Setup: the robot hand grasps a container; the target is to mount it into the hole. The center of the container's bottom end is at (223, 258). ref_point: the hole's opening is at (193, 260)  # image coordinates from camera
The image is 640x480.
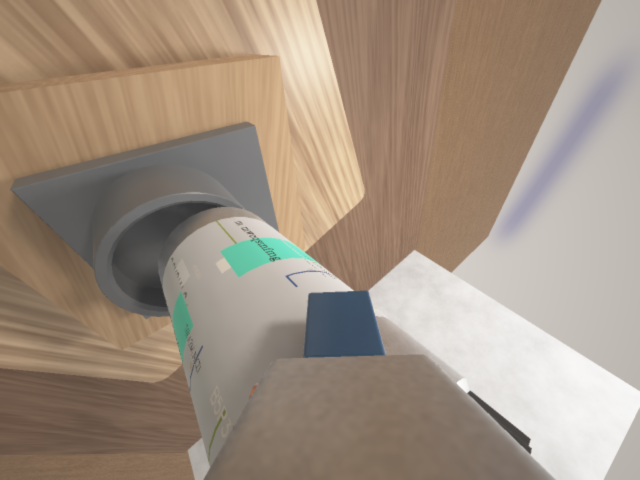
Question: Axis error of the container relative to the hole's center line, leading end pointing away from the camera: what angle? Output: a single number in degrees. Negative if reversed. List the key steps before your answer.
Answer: Leading end at (223, 258)
50 mm back along its center line: (257, 307)
If it were straight, that would be at (260, 316)
The difference has a component of 8.5 px towards the camera
At about 1.25 px/mm, that's 8.5 / 1.25 = 6.8 mm
Its back end leans asin(6.8 / 50) = 8° that way, so its leading end points away from the camera
Answer: +8
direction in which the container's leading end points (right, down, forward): [-0.60, -0.40, 0.69]
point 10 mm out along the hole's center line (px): (198, 270)
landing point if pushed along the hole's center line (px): (218, 250)
